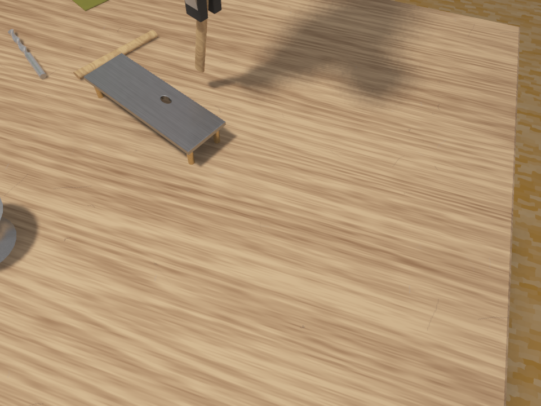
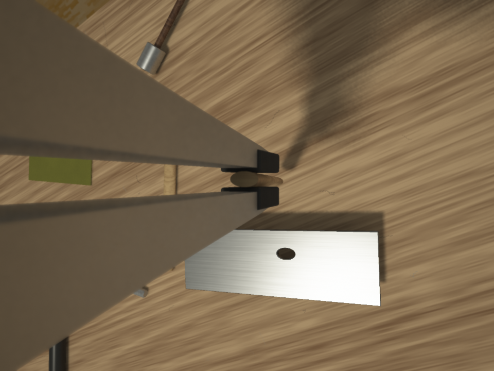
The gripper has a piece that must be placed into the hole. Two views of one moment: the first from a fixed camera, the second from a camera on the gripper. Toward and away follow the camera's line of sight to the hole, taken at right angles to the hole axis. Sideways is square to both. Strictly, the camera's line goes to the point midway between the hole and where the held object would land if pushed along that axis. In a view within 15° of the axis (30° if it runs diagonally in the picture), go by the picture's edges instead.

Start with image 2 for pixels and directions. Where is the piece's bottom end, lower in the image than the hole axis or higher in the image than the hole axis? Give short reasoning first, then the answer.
Leading end at [274, 181], hole at [285, 253]
Gap along the axis ≈ 1.0 mm
Pushed straight in, it lands at [275, 181]
Its miss has a component of 71.6 px up in the image
Scale that way ≈ 1.78 px/mm
Offset = 71.6 / 1.78 = 40.2 mm
=> higher
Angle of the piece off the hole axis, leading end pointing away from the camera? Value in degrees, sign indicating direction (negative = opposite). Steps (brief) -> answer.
If it were straight, the piece would be seen about 17° from end-on
It's seen about 7° from end-on
Its back end leans 17 - 7 = 10° towards the camera, so its leading end points away from the camera
=> 10
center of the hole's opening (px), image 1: [165, 99]
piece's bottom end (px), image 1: [199, 68]
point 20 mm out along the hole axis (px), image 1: [161, 78]
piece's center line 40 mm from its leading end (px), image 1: [201, 29]
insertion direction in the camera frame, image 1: [-0.02, 0.56, 0.83]
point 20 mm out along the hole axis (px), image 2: [275, 261]
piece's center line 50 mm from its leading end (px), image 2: [260, 180]
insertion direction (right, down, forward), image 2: [0.37, -0.02, 0.93]
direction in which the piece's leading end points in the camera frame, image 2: [0.19, 0.00, 0.98]
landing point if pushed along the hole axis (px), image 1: [199, 69]
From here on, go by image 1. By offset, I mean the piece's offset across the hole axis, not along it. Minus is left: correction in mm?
-29.7 mm
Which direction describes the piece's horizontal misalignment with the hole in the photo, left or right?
Right
